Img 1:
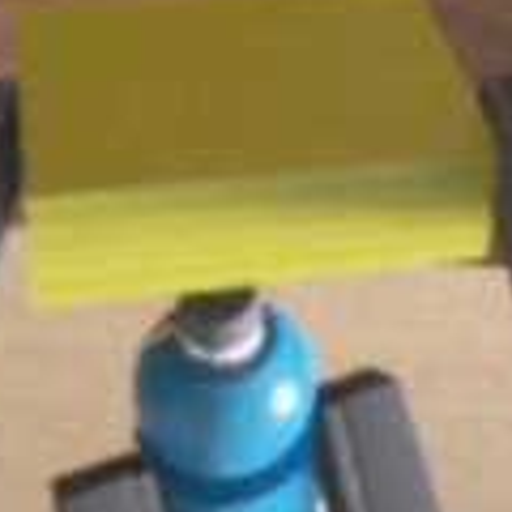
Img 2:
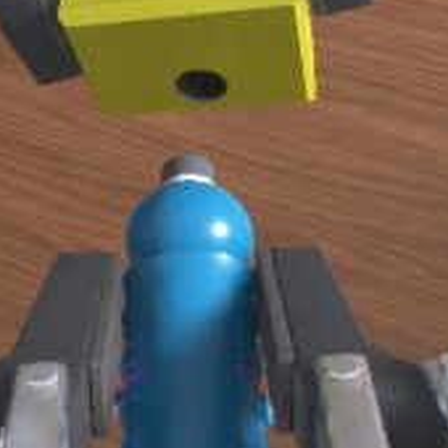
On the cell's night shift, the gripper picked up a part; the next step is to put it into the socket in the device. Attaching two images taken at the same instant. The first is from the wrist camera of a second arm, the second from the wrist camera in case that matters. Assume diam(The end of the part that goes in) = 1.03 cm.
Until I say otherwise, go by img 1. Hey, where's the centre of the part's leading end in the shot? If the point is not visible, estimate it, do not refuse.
(218, 294)
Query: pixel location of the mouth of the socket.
(233, 146)
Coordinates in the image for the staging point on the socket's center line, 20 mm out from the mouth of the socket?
(228, 271)
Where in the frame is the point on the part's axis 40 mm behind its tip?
(229, 499)
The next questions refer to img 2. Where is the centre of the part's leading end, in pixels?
(187, 168)
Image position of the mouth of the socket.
(201, 86)
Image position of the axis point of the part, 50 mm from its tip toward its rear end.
(192, 424)
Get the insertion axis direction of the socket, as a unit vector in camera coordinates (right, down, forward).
[0.04, -0.82, 0.57]
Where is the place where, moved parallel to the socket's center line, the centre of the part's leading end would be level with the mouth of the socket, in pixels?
(192, 81)
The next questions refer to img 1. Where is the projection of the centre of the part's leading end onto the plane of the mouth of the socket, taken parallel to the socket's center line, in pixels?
(222, 158)
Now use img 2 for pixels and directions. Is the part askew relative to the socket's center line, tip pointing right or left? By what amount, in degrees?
Left, 4 degrees
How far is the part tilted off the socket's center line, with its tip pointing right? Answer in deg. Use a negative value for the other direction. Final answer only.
-4
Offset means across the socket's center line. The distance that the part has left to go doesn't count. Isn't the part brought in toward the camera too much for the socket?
Yes
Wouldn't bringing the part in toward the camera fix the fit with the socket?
No
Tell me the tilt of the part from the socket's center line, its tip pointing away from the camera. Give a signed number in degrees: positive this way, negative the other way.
0
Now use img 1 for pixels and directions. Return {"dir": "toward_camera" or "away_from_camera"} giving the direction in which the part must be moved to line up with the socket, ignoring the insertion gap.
{"dir": "away_from_camera"}
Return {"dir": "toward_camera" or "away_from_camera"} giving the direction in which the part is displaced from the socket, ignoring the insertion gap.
{"dir": "toward_camera"}
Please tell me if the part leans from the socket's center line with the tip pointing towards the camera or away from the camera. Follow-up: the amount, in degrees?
Towards, 1 degree
